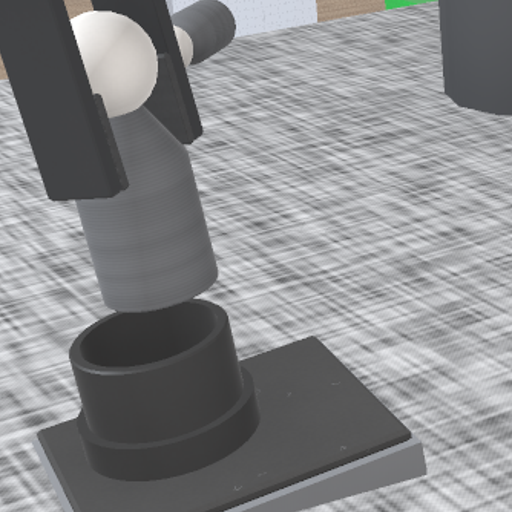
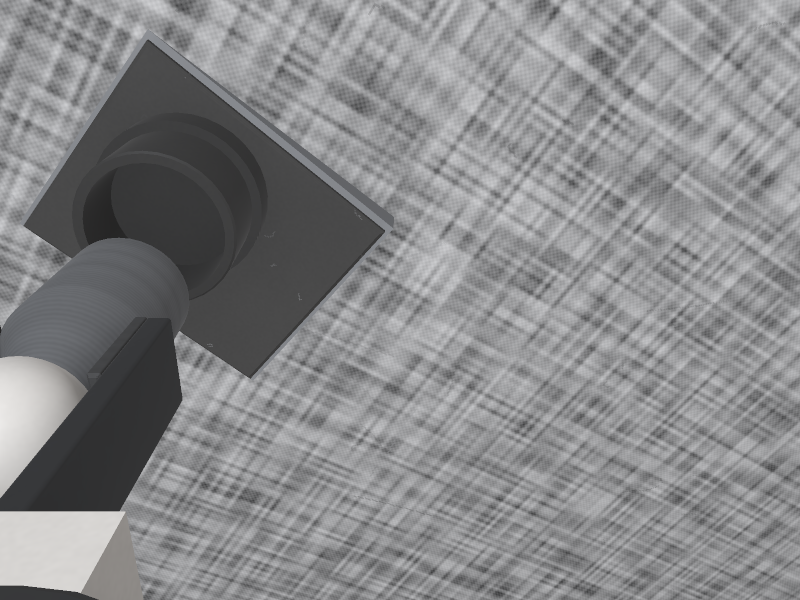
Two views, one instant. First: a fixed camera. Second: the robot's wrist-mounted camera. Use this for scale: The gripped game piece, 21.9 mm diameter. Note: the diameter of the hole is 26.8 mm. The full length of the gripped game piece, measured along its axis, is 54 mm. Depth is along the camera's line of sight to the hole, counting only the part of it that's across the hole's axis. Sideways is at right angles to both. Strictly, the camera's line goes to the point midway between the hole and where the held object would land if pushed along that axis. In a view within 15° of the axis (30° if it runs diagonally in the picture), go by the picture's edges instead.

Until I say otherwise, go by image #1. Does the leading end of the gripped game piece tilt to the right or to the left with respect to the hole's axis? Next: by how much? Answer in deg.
Right, 1 degree
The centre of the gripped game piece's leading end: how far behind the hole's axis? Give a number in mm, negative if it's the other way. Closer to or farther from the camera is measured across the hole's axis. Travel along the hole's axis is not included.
-6.6
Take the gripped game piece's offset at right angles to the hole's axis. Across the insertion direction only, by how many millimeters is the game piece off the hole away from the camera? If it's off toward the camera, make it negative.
-6.6 mm
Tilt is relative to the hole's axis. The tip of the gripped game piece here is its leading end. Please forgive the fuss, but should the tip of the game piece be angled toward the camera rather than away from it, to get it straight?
No
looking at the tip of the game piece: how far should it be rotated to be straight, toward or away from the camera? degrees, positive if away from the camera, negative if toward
+3°
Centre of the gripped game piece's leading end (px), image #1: (162, 288)
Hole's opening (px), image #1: (148, 333)
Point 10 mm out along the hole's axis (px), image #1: (136, 287)
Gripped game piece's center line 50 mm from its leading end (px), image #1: (93, 33)
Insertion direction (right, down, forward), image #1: [0.14, 0.92, 0.37]
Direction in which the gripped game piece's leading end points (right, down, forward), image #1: [0.18, 0.93, 0.32]
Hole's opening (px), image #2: (154, 231)
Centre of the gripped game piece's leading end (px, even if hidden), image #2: (129, 293)
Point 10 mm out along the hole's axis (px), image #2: (136, 252)
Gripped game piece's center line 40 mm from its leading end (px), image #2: (29, 416)
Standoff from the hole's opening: 11.2 mm
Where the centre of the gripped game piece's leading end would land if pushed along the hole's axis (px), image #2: (149, 268)
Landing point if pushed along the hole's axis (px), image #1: (175, 341)
